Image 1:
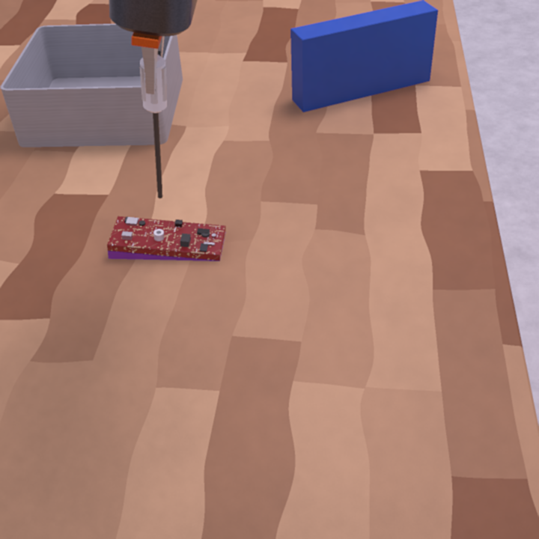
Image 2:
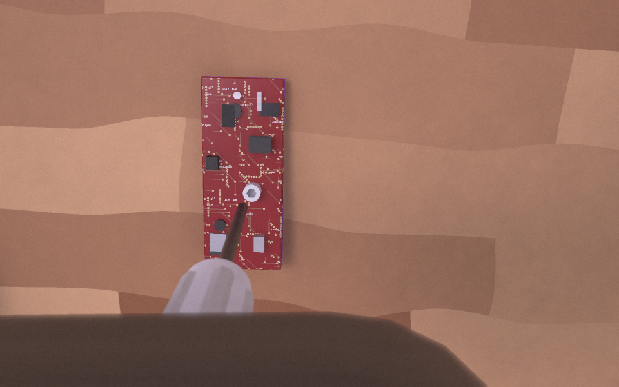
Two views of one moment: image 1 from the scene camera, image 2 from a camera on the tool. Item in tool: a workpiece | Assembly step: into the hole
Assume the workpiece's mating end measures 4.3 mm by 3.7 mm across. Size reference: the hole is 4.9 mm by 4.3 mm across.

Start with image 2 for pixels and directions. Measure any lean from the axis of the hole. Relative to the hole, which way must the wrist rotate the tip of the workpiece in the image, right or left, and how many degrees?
Right, 3 degrees

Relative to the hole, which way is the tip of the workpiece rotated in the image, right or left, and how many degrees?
Left, 3 degrees

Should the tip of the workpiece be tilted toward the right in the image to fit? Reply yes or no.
yes

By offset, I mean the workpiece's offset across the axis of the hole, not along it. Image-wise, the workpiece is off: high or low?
High

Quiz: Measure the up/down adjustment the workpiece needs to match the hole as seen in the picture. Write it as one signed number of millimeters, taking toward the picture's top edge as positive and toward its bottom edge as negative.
-3.5 mm

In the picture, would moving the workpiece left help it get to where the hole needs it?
Yes
